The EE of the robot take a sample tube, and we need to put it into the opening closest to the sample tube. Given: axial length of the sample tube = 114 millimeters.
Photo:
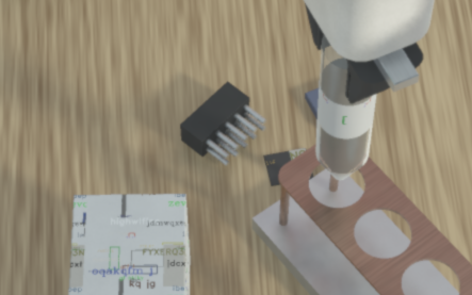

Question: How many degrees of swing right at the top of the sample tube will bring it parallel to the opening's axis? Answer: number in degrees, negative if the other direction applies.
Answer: +1

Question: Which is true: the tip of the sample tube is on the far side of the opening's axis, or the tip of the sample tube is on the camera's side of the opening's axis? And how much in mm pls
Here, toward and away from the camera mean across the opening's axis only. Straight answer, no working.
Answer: far side, 0.7 mm
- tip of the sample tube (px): (339, 174)
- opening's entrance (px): (336, 183)
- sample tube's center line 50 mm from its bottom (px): (344, 122)
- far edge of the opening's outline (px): (340, 159)
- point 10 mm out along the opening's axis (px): (338, 173)
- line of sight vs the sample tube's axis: 30°
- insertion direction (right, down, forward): [0.02, 0.47, 0.88]
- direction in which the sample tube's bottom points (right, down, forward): [0.05, 0.46, 0.89]
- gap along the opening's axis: 7.8 mm
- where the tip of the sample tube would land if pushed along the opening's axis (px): (338, 182)
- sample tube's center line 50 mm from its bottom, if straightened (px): (347, 121)
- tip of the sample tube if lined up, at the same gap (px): (337, 175)
